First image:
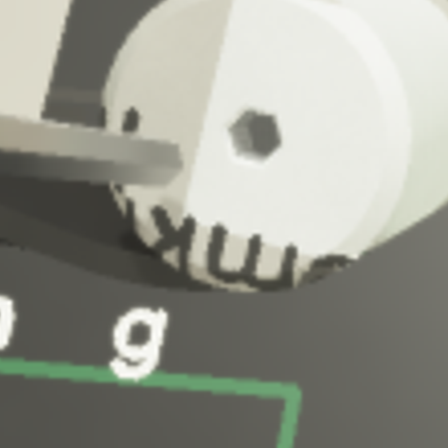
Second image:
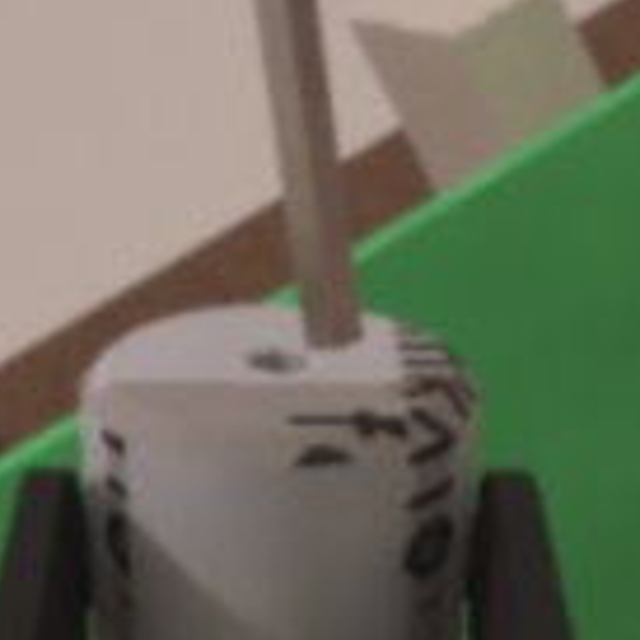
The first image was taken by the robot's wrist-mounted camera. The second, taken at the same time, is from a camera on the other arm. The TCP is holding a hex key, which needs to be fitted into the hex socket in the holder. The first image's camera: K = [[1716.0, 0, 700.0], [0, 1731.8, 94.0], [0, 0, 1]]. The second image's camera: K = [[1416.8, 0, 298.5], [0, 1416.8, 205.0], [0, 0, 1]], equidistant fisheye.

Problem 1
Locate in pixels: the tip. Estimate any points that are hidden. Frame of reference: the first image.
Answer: (161, 162)
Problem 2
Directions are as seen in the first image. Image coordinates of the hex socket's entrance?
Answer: (253, 137)
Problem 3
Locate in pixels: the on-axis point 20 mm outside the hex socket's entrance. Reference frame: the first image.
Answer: (175, 159)
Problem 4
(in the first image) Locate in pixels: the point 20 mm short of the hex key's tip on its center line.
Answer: (70, 152)
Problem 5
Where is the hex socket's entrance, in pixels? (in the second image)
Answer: (280, 358)
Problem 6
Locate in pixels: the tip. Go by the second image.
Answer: (335, 339)
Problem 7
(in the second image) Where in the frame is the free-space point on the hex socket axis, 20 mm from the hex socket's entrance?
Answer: (282, 111)
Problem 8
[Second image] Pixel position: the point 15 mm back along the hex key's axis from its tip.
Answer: (306, 145)
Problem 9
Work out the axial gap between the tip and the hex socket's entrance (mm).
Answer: 4.1 mm
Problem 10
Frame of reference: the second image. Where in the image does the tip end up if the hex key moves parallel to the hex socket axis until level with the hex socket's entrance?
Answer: (334, 391)
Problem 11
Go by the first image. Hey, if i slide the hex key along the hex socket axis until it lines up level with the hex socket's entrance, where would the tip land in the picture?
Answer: (177, 158)
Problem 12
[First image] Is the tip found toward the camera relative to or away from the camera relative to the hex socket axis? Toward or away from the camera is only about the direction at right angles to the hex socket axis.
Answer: away
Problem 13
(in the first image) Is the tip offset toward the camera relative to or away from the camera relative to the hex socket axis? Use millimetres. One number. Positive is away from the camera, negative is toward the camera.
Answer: 8.0
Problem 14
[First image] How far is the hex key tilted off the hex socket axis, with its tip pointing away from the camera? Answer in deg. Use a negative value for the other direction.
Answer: 2.7
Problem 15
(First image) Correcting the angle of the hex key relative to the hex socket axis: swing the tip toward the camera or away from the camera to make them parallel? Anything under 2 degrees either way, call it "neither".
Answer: toward
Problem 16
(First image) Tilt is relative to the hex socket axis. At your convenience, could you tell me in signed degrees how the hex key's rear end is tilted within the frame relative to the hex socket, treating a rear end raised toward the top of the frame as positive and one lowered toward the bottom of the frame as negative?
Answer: +8.6°
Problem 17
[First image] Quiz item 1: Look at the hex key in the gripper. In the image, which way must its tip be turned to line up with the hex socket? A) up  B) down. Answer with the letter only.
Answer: A
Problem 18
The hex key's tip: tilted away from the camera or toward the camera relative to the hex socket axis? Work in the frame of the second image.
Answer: away
